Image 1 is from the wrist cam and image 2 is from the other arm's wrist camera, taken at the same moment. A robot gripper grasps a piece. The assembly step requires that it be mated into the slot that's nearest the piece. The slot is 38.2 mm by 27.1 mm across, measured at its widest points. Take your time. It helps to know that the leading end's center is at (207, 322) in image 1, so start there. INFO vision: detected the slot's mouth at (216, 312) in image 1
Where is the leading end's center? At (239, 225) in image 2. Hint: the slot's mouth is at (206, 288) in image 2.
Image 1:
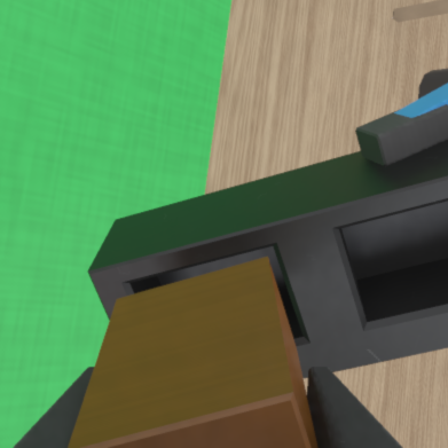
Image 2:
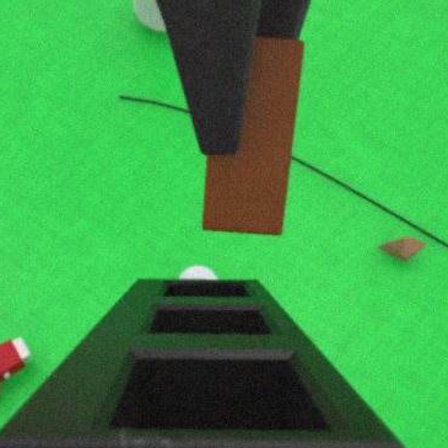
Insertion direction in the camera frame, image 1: [0.09, -0.35, 0.93]
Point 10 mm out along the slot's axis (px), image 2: (206, 257)
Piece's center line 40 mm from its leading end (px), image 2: (252, 84)
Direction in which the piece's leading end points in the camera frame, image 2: [-0.07, 0.93, 0.36]
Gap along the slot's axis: 19.9 mm
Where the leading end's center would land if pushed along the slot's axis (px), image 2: (237, 289)
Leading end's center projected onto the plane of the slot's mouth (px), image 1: (215, 276)
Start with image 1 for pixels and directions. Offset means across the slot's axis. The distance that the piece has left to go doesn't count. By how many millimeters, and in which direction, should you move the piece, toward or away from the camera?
10.3 mm away from the camera
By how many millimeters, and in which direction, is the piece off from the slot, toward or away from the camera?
10.3 mm toward the camera
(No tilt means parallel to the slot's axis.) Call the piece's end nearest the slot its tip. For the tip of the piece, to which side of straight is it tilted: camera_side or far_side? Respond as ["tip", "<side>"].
["tip", "far_side"]
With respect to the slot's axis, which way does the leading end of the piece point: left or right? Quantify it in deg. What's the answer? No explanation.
Left, 4°
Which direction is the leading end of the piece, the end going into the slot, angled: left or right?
left
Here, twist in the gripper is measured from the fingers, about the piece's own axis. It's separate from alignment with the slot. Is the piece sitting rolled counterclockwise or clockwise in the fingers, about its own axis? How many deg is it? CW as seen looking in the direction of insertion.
Counterclockwise, 17°
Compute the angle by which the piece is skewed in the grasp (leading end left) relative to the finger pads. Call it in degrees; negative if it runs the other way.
-1
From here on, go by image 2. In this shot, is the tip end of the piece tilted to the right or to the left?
It's tilted to the left.
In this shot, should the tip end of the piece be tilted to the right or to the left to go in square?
It should be tilted to the right.
